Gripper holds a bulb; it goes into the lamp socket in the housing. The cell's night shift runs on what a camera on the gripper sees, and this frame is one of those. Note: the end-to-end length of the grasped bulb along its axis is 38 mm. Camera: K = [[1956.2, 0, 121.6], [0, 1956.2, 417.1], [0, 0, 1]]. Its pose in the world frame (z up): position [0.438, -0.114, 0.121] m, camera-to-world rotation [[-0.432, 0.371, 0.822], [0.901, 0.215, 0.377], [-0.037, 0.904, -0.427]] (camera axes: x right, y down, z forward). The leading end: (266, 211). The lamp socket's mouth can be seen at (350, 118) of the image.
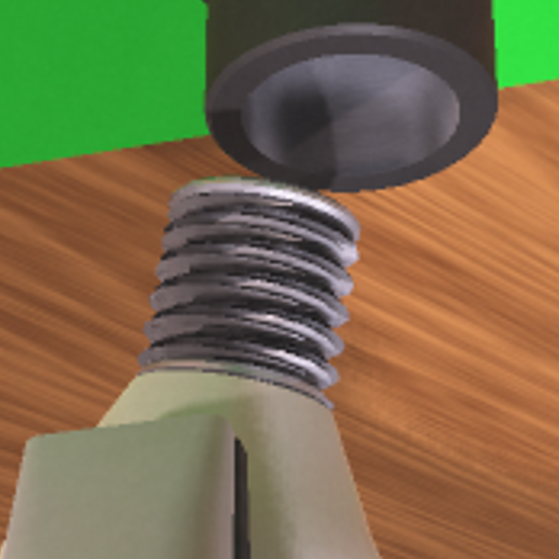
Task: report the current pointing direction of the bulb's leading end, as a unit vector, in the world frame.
[-0.25, 0.05, -0.97]
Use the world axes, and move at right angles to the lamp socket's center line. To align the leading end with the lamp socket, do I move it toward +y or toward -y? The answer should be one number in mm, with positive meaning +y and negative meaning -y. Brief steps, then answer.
Move to the right ≈ 5.1 mm, along [-0.51, 0.86, 0.00]
Move away from the viewer ≈ -1.0 mm, along [0.86, 0.51, 0.00]
y: 5.1 × 0.86 + -1.0 × 0.51 = 3.9 mm
=> 3.9
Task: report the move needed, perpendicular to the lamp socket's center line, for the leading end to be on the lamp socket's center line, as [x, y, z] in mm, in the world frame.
[-3.4, 3.8, 0.0]
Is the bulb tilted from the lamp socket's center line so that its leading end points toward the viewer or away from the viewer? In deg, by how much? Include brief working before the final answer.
If it were straight, the bulb would be seen about 59° from end-on
It's seen about 70° from end-on
Its rear end leans 70 - 59 = 11° away from the viewer, so its leading end points toward the viewer
=> Toward, 11°
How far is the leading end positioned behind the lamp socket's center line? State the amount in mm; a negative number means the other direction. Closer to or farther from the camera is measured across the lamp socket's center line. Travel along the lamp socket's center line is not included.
1.0
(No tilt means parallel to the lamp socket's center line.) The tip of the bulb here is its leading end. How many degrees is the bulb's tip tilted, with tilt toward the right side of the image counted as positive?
10°
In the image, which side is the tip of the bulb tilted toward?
Right
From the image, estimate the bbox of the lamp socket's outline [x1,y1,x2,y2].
[242, 54, 459, 176]
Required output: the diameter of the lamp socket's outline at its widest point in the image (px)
217 px
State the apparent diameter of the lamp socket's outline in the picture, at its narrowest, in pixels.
122 px
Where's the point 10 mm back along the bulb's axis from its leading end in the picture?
(237, 369)
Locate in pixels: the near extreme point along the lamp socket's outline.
(352, 54)
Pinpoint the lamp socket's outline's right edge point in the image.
(459, 116)
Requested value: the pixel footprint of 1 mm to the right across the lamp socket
16.6
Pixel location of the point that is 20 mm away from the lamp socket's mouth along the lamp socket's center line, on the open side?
(354, 416)
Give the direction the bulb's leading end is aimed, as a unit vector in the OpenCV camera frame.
[0.18, -0.96, 0.22]
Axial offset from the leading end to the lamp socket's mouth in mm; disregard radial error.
5.8 mm
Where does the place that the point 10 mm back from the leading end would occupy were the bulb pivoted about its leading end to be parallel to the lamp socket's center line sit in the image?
(265, 359)
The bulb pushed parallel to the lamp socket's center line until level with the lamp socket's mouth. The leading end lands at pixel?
(266, 129)
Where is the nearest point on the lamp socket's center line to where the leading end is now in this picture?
(351, 201)
